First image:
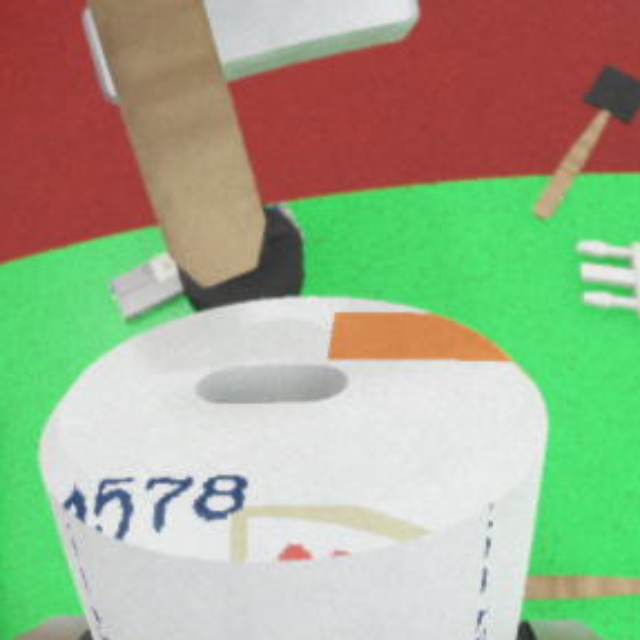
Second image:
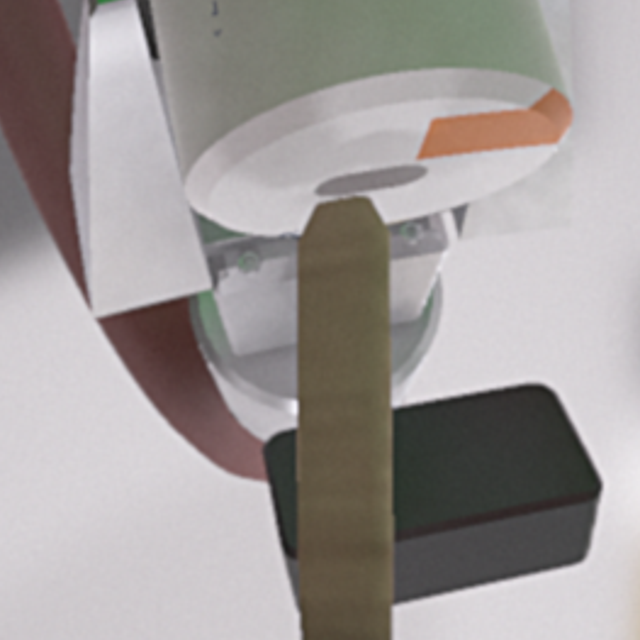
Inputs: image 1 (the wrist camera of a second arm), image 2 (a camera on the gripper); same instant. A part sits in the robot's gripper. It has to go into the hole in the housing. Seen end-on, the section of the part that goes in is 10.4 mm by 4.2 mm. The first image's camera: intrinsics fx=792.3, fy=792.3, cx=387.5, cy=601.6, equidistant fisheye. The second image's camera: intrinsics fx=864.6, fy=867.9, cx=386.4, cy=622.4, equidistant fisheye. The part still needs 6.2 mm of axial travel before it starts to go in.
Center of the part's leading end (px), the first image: (229, 275)
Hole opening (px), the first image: (271, 383)
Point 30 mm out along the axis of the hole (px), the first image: (250, 43)
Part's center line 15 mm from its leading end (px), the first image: (186, 136)
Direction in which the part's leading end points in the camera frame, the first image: [0.20, 0.73, 0.66]
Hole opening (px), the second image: (371, 180)
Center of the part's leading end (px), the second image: (343, 202)
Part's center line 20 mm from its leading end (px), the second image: (343, 388)
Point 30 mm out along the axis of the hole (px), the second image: (425, 419)
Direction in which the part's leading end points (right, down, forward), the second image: [-0.01, -0.99, -0.15]
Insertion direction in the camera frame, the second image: [-0.21, -0.96, -0.17]
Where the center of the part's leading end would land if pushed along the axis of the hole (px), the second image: (331, 149)
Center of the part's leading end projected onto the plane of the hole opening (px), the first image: (234, 330)
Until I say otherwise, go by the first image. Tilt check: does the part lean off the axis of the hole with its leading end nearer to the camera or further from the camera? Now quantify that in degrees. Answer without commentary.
2.4° nearer
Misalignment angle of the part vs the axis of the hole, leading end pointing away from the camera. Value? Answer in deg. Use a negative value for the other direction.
-2.4
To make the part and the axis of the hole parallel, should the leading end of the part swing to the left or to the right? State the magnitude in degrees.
11.6° left
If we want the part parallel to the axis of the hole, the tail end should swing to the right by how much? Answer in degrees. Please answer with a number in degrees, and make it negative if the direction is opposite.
+11.6
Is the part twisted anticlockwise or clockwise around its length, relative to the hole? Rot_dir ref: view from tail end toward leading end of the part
Anticlockwise
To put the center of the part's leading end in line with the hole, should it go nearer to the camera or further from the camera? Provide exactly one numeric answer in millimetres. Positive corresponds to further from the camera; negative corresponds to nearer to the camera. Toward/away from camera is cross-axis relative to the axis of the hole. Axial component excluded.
-13.4
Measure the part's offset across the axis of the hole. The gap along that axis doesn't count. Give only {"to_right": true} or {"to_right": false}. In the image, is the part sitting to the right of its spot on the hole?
{"to_right": false}
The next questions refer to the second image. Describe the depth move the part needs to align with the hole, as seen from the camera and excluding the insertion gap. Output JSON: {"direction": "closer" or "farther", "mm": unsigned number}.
{"direction": "farther", "mm": 13.3}
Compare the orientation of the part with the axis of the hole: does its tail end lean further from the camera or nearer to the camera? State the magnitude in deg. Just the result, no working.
2.0° nearer
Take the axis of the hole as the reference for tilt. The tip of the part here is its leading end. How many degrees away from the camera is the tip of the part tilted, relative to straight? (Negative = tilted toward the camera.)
2.0°
